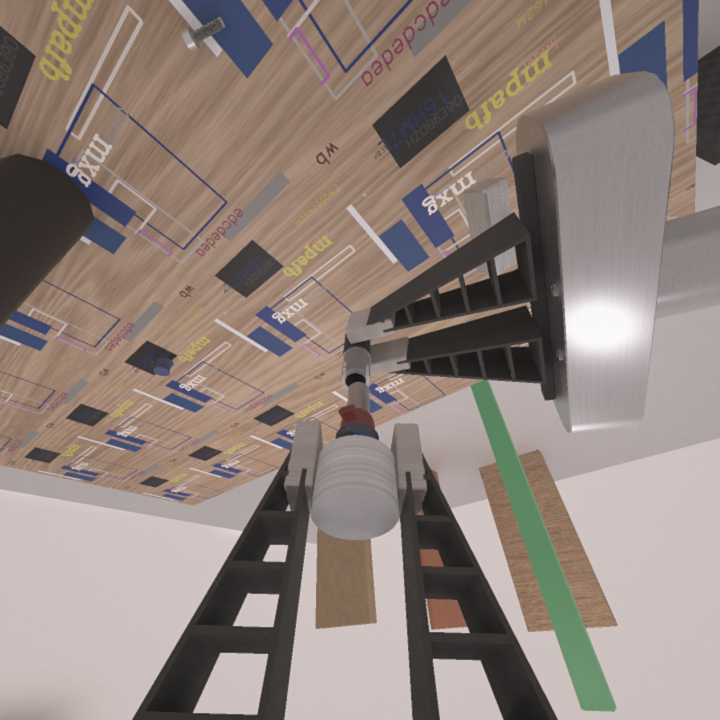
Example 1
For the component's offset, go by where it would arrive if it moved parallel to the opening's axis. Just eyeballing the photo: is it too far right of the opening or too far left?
It's too far right.

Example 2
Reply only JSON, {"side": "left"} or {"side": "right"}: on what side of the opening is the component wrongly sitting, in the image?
{"side": "right"}

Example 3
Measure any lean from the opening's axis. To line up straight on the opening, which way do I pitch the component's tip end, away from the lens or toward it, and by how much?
Toward the lens, 3°

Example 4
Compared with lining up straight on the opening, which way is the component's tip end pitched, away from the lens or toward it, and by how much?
Away from the lens, 3°

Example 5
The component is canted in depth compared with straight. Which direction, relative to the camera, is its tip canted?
Away from the camera
